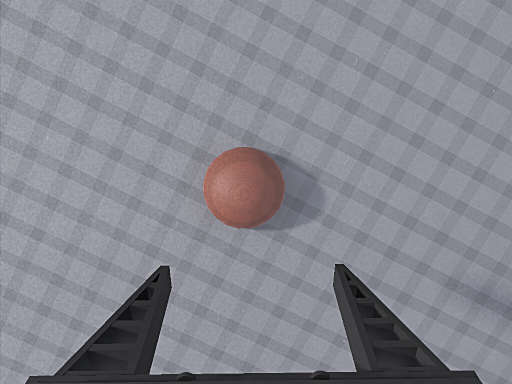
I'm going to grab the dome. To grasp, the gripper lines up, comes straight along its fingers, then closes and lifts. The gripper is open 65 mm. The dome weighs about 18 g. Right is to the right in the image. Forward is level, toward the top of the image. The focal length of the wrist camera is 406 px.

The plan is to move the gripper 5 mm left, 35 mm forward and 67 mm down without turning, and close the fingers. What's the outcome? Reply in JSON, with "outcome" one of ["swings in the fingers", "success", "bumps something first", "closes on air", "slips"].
{"outcome": "slips"}

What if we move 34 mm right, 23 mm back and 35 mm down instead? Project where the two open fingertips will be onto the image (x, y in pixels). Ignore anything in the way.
(254, 293) and (386, 291)

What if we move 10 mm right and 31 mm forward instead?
(194, 199) and (363, 198)

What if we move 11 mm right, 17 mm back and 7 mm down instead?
(200, 307) and (354, 305)
